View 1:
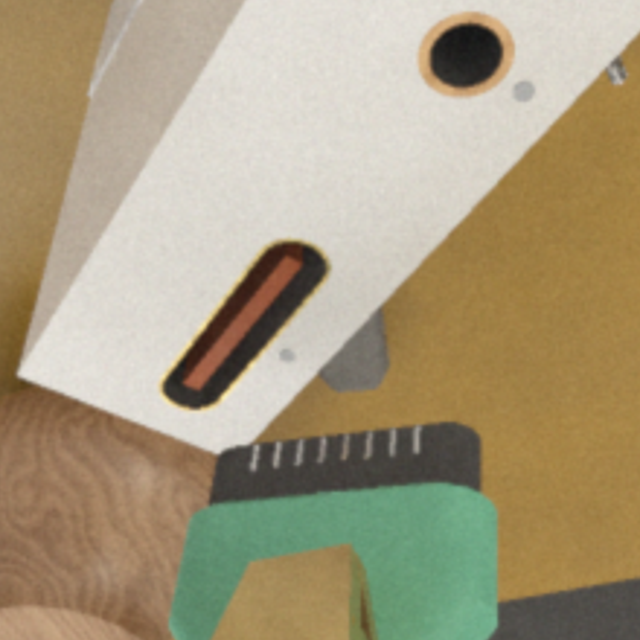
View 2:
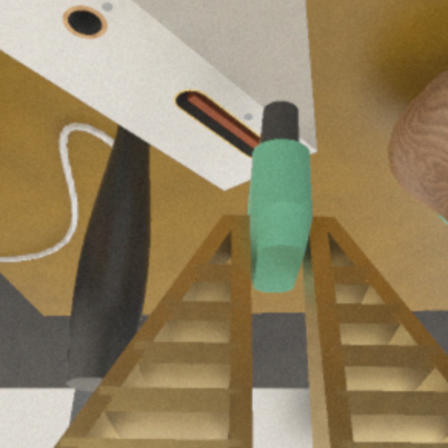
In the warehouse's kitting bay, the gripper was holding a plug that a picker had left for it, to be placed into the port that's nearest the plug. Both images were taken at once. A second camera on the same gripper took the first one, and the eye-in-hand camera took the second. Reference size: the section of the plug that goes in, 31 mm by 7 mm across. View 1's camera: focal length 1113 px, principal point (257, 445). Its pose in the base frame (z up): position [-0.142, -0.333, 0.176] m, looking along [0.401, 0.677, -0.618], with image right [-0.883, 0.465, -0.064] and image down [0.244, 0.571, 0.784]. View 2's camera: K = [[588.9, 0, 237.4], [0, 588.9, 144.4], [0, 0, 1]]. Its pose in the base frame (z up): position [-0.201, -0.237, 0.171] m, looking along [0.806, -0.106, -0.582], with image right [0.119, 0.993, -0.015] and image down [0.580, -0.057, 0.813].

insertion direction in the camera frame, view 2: [0.02, -0.81, 0.58]
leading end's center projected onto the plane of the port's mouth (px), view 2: (274, 101)

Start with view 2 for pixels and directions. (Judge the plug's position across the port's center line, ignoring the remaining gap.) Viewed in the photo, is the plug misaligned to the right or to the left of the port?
Right

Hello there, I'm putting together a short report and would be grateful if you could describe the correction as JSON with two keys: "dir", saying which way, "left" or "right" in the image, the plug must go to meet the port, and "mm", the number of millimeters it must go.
{"dir": "left", "mm": 11}
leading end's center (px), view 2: (275, 142)
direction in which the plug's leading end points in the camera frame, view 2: [0.03, -0.85, 0.52]
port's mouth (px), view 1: (238, 332)

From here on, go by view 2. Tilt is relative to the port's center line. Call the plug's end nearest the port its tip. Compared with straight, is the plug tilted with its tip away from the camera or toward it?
It's tilted with its tip toward the camera.

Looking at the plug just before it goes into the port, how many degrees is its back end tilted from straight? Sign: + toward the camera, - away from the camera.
-4°

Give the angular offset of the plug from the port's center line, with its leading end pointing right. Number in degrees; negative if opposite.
1
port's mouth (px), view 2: (226, 126)
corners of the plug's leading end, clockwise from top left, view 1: (210, 447), (472, 417), (484, 456), (231, 482)

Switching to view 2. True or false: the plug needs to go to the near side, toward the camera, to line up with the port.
False
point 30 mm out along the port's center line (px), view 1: (216, 550)
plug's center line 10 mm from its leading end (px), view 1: (336, 524)
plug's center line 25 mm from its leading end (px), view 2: (276, 254)

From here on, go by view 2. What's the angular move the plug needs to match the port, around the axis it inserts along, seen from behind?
41 degrees counterclockwise

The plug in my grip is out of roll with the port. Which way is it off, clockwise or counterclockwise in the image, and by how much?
Clockwise, by 41°.
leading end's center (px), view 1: (344, 451)
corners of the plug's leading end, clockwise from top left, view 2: (263, 100), (300, 101), (285, 177), (256, 176)
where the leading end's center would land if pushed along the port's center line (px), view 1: (345, 376)
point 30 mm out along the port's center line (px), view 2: (223, 241)
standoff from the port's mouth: 11 mm
